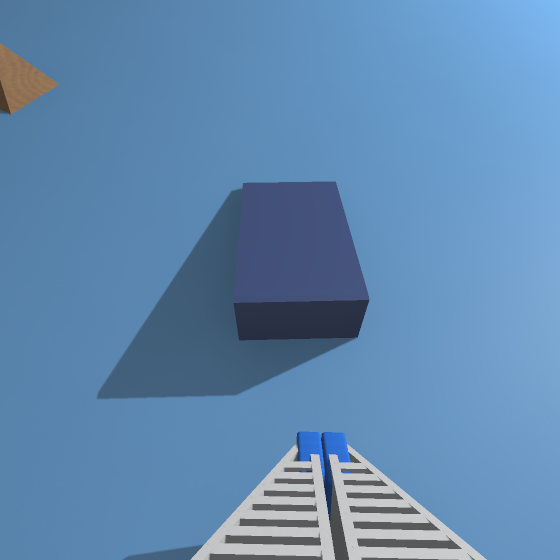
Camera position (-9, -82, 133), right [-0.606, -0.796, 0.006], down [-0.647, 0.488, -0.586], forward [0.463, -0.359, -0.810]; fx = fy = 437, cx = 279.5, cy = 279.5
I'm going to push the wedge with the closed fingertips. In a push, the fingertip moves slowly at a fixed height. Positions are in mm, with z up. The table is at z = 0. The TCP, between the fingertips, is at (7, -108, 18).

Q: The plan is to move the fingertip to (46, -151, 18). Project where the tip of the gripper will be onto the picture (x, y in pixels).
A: (342, 275)

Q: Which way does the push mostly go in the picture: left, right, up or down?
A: up

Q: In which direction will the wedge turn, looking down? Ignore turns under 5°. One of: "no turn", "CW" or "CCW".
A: CCW

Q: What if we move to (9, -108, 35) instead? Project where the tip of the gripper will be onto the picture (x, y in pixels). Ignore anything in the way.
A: (320, 434)
